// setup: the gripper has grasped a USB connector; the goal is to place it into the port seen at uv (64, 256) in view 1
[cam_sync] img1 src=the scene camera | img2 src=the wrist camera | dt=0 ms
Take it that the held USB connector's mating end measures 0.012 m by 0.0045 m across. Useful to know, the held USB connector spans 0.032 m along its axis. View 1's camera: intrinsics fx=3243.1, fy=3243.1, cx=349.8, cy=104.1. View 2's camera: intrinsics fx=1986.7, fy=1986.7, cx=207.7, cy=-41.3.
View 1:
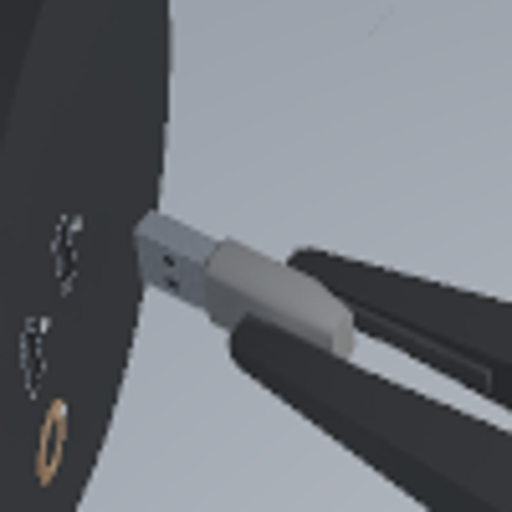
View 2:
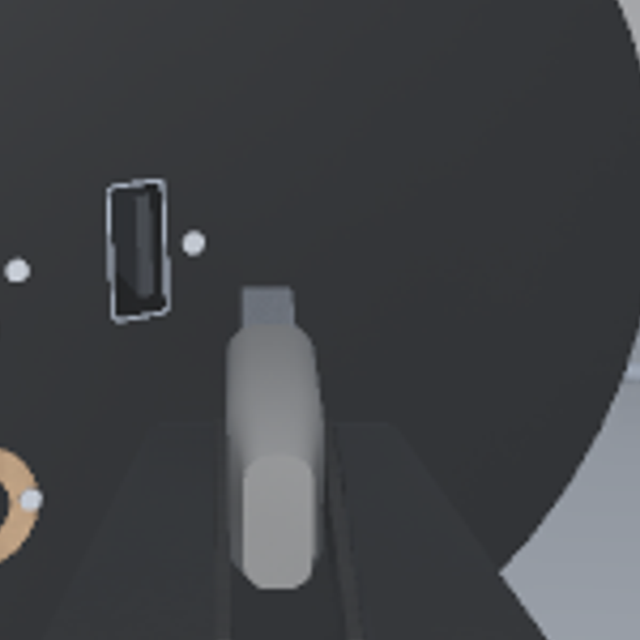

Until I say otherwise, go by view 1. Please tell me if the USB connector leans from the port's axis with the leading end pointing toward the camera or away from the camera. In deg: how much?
12.0 degrees away
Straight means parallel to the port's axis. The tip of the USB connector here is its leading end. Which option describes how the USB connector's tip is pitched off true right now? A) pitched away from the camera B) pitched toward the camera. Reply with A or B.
A
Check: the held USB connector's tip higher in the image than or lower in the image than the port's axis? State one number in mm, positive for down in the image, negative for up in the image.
-3.3
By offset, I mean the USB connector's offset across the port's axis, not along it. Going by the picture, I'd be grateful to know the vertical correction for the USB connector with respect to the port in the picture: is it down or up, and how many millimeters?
Down, 3.3 mm
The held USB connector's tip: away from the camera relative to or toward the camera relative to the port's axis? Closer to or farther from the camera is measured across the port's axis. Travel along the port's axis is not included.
away
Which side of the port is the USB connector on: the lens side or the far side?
the far side
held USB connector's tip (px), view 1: (146, 244)
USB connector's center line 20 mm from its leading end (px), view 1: (267, 303)
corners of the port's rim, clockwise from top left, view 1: (64, 215), (74, 266), (65, 295), (54, 245)
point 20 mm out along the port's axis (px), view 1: (208, 279)
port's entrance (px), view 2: (137, 250)
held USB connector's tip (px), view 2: (265, 351)
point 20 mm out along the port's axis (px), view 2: (212, 331)
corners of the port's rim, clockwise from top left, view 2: (109, 189), (160, 181), (165, 310), (115, 318)
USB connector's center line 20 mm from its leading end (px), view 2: (272, 449)
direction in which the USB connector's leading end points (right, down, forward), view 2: [0.00, -0.19, 0.98]
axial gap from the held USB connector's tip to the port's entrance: 8.2 mm
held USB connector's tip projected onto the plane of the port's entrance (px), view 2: (233, 318)
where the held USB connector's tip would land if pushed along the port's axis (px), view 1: (88, 235)
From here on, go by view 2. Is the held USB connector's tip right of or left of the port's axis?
right
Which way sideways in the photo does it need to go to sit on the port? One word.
left
